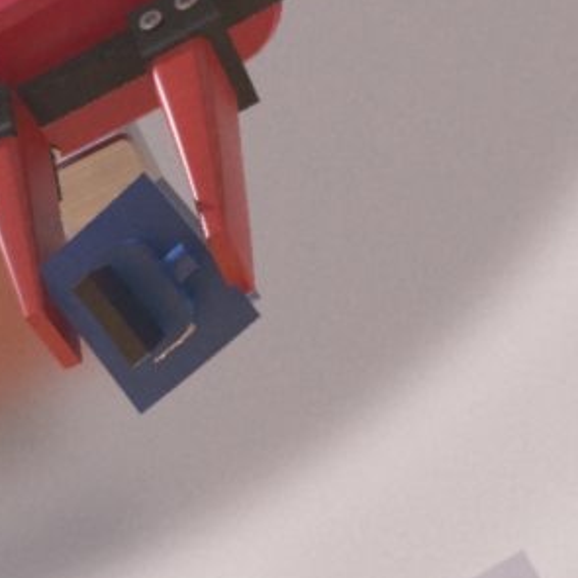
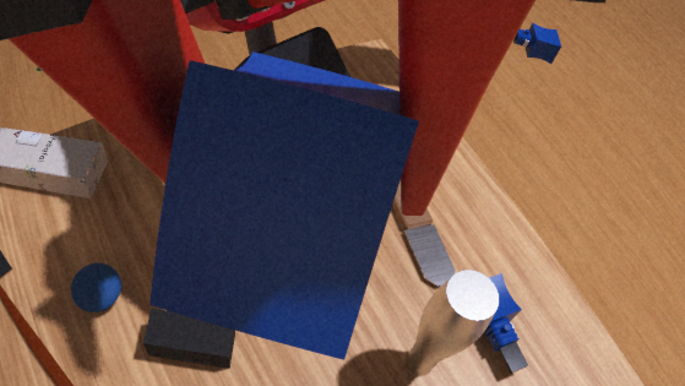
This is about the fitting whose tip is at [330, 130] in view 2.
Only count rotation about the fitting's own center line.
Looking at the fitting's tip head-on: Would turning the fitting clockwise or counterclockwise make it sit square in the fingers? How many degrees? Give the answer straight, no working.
17° clockwise
